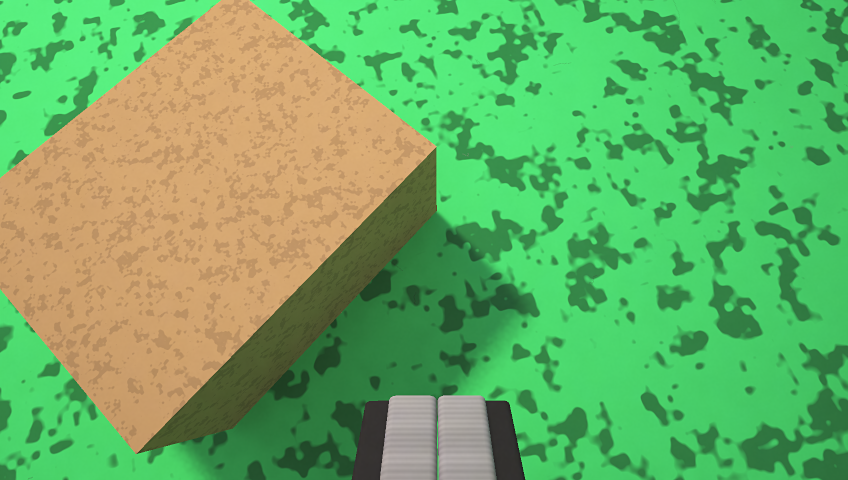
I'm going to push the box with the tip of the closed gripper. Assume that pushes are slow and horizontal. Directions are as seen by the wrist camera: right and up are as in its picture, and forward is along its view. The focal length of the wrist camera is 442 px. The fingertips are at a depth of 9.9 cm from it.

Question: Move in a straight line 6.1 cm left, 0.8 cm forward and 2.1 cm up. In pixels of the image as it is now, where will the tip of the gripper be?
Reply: (185, 317)

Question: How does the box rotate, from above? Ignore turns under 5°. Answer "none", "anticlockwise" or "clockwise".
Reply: clockwise

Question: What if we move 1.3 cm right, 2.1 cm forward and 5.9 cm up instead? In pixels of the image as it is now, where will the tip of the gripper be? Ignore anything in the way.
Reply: (482, 167)

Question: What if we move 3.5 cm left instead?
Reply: (280, 417)
